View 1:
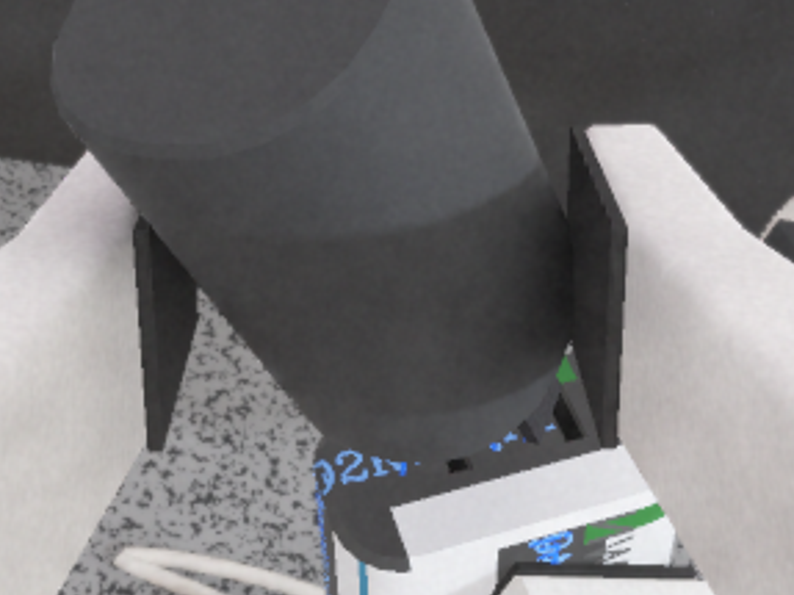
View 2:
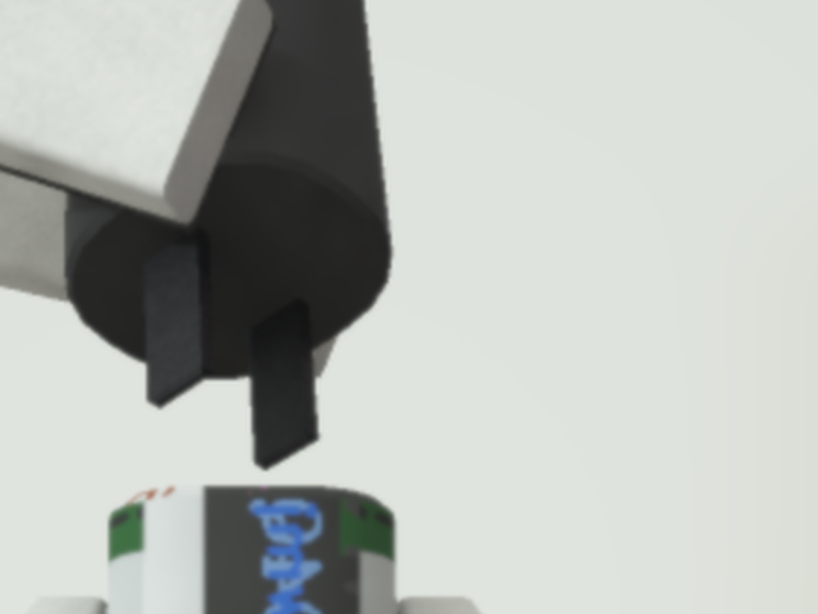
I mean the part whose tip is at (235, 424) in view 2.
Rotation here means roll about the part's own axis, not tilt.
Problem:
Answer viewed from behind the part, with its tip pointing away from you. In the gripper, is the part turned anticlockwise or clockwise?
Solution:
clockwise

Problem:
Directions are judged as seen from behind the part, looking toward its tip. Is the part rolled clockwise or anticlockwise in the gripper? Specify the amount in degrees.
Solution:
clockwise, 24.4 degrees

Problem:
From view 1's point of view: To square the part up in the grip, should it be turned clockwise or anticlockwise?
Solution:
anticlockwise
